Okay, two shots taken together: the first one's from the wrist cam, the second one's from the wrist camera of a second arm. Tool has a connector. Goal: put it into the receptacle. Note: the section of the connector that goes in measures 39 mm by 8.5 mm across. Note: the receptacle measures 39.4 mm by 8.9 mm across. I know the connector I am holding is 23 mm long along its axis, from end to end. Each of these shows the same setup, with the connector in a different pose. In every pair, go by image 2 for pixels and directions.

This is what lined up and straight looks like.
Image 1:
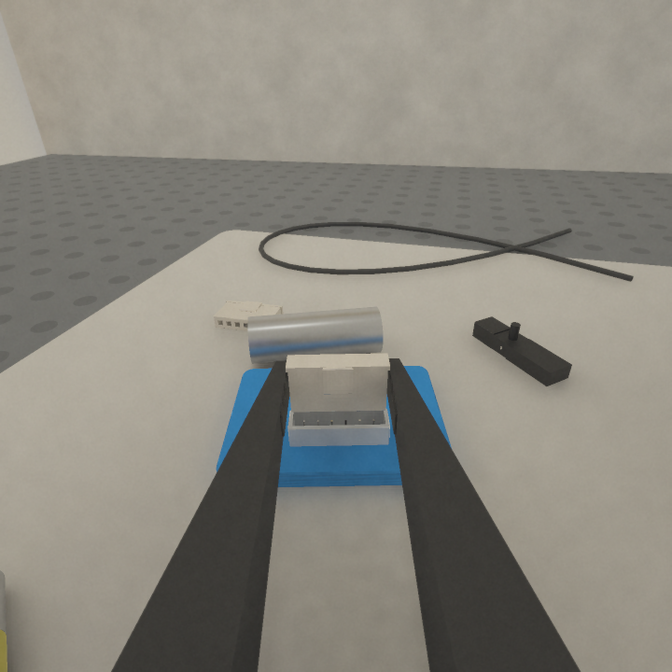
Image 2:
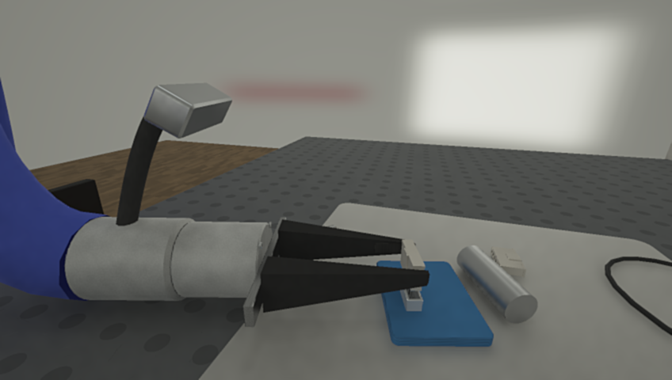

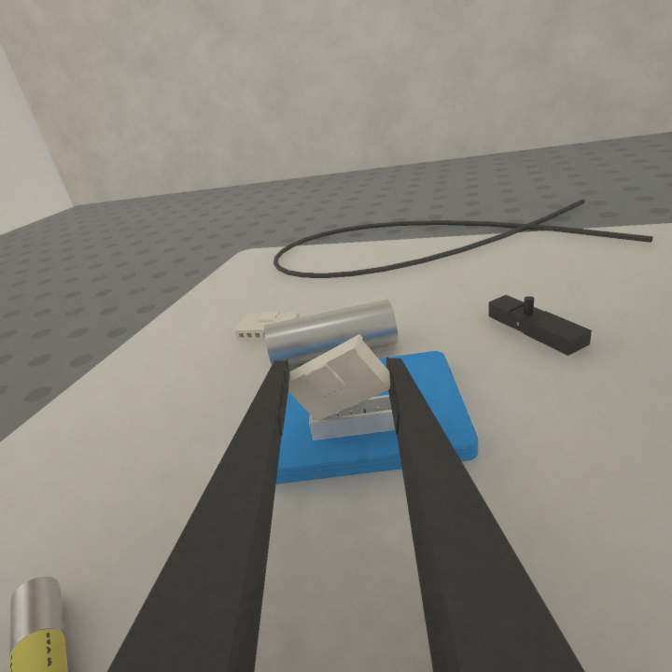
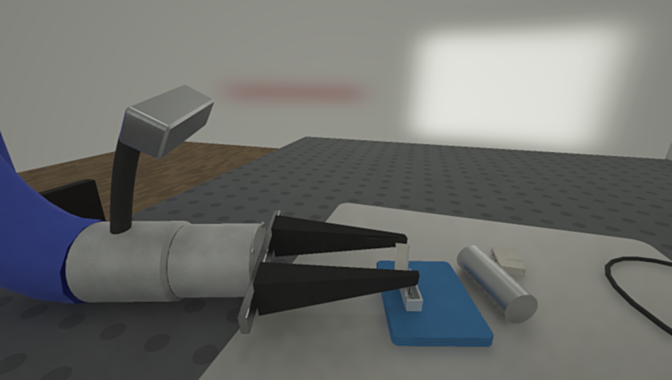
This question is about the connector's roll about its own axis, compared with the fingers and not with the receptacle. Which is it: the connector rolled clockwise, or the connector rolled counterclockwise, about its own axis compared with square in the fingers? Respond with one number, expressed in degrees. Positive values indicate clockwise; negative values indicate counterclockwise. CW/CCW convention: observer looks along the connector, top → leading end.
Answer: 20.4

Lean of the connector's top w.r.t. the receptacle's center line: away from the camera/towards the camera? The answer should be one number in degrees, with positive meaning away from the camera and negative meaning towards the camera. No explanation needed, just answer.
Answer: 30.3

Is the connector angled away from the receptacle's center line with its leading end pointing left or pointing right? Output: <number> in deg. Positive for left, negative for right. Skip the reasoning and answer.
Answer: -2.4

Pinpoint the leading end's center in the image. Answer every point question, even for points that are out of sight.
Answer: (401, 272)

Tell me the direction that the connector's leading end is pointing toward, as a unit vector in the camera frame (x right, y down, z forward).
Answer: [-0.11, 0.98, -0.17]

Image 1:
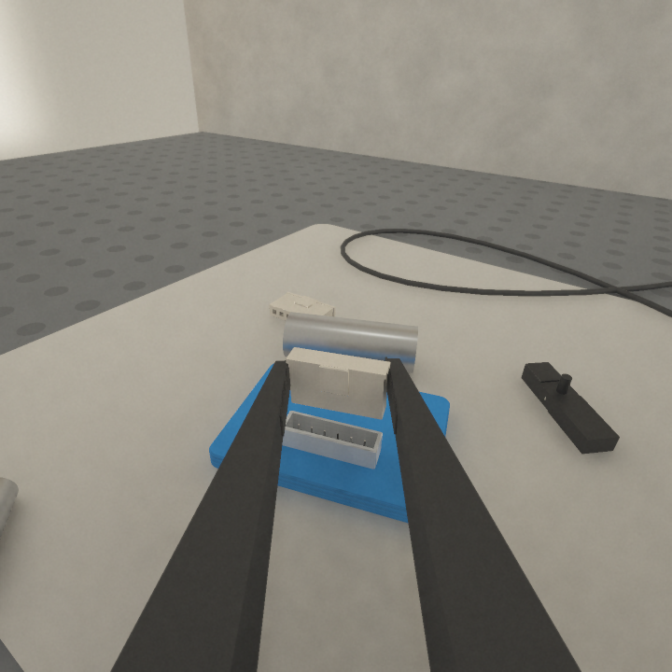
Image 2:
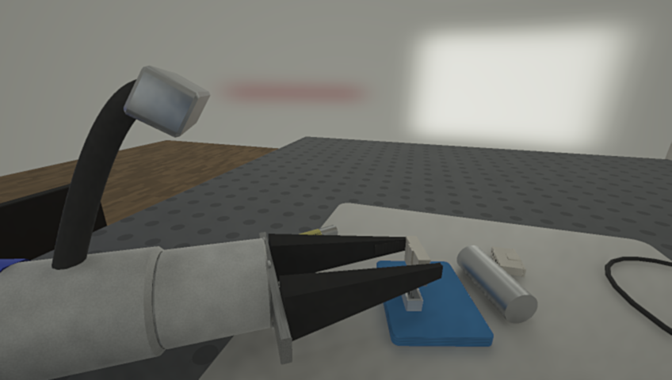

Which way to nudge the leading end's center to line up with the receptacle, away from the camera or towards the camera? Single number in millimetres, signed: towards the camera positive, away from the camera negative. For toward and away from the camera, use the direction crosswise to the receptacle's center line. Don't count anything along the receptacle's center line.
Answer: -0.9

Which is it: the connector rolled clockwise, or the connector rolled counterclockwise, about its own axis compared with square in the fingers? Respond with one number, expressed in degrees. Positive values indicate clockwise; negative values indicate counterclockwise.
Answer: 17.3

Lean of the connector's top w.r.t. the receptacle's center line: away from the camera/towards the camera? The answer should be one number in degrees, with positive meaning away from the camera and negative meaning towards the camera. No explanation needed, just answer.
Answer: 2.5

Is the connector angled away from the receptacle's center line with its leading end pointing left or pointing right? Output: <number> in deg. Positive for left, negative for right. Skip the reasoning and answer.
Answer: -0.9

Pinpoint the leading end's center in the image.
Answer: (414, 272)

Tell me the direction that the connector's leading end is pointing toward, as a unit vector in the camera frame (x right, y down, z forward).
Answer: [-0.02, 0.95, 0.30]

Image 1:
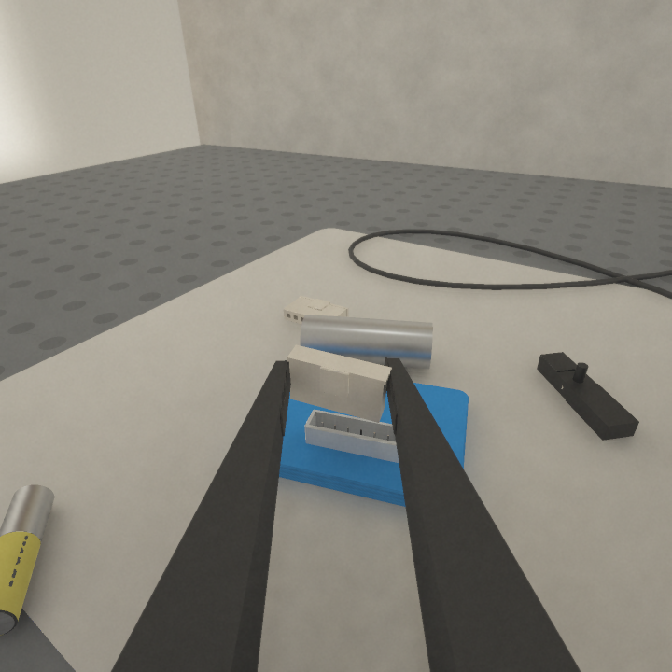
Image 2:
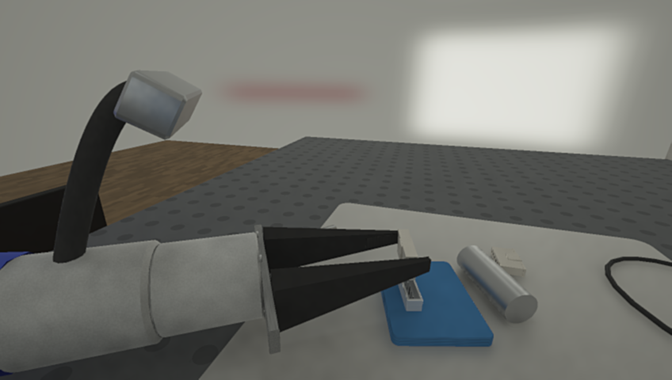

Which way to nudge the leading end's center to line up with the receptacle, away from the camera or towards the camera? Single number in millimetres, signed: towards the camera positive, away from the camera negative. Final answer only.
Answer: 6.1

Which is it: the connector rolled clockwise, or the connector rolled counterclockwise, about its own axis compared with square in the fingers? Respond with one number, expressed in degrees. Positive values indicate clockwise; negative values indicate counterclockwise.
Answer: 19.4

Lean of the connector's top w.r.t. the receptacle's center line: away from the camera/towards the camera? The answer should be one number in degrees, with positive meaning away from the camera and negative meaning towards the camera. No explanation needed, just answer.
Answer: -4.5

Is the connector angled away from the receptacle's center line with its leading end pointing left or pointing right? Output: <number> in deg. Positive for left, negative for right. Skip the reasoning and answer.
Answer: -1.6

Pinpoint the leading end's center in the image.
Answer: (405, 264)

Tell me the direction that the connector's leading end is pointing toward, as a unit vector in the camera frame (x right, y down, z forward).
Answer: [0.03, 0.91, 0.40]

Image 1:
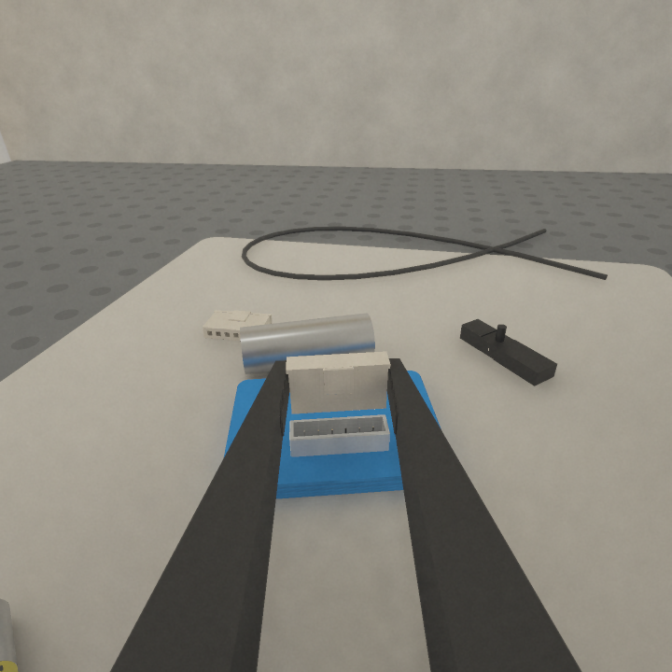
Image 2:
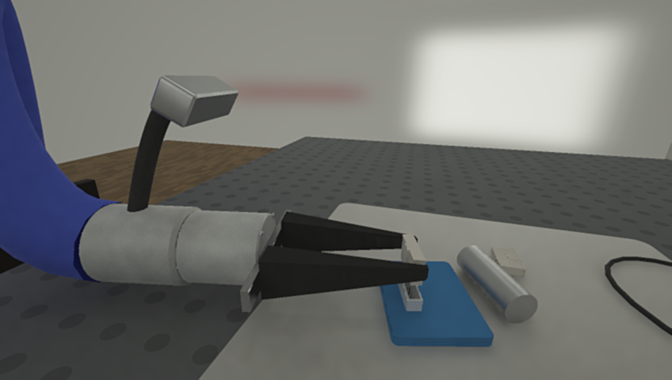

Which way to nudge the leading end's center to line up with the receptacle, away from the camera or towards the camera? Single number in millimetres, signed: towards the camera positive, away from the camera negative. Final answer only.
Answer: 0.0

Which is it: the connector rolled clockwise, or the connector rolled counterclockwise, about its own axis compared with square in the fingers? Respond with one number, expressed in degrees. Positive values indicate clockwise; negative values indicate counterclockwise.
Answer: -3.6

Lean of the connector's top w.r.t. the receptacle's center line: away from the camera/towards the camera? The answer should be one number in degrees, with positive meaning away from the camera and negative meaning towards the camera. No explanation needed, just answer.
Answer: 0.1

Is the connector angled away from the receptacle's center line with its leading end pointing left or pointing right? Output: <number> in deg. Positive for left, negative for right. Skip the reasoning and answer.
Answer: -0.1

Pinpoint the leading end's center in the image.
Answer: (410, 270)

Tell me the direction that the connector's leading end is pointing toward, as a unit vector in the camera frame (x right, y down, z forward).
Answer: [-0.02, 0.94, 0.34]
